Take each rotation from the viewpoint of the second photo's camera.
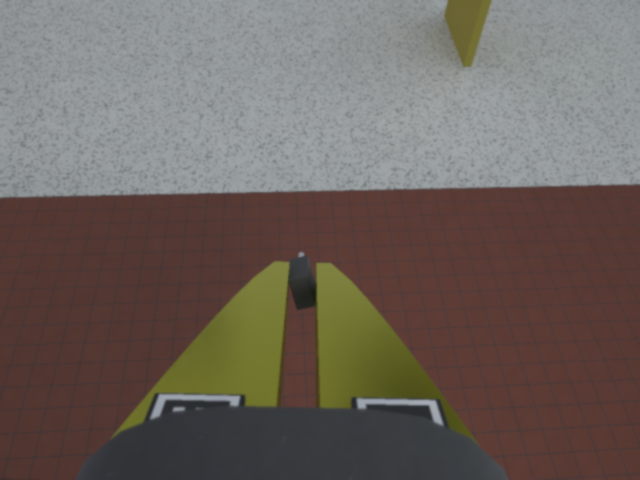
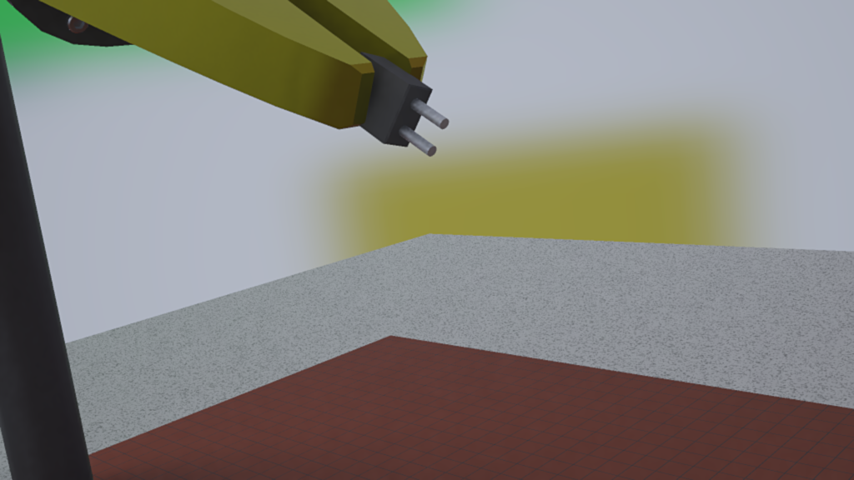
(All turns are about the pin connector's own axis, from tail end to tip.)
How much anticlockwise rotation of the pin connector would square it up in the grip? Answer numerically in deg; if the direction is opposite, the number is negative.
16
